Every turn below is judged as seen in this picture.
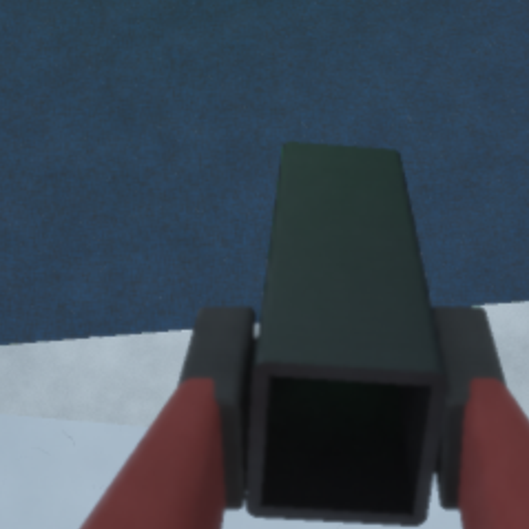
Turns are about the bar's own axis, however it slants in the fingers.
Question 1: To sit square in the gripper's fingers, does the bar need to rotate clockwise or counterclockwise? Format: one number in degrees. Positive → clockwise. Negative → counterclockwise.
-5

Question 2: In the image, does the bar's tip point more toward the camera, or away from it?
away
